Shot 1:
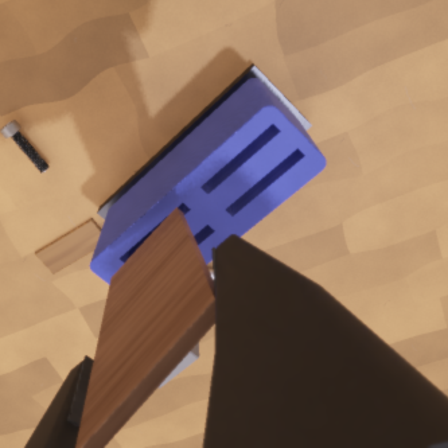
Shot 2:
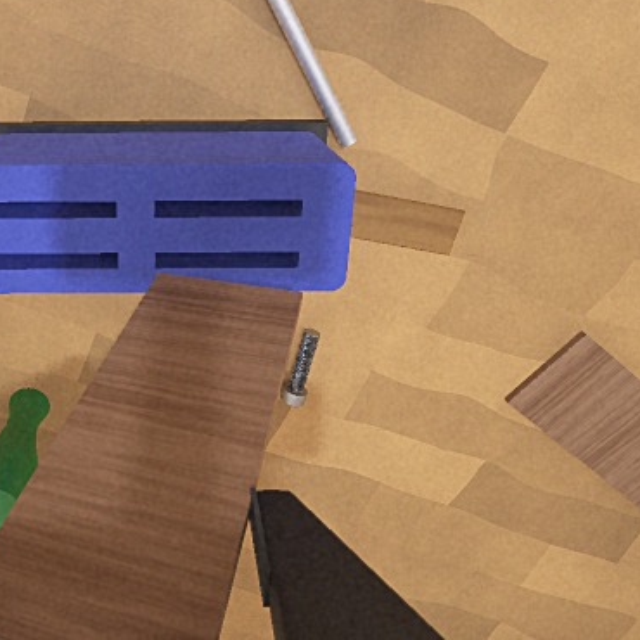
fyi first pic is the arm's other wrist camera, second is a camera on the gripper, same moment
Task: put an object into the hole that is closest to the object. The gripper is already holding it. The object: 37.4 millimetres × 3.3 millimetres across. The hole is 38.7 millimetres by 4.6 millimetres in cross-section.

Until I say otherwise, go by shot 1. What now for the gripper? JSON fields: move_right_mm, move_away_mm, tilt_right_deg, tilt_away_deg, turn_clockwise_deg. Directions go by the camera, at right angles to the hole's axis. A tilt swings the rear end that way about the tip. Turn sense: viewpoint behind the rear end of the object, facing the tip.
{"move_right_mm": 2.2, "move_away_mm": 2.2, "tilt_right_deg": -3, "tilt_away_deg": 21, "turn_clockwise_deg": 1}
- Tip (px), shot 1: (147, 244)
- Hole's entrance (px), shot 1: (154, 234)
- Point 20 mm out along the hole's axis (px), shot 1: (150, 265)
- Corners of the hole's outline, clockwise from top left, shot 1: (118, 258), (182, 202), (190, 209), (126, 265)
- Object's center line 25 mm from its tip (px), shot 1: (147, 264)
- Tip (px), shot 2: (228, 287)
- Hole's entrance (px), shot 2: (226, 260)
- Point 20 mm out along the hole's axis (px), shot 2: (234, 291)
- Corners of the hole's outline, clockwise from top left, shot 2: (154, 252), (299, 251), (298, 267), (154, 268)
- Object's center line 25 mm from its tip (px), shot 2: (202, 347)
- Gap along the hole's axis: 10.7 mm
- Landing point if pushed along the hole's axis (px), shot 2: (224, 270)
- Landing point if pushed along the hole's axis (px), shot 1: (149, 229)
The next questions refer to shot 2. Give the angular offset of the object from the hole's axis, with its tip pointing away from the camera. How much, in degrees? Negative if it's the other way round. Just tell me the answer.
-5
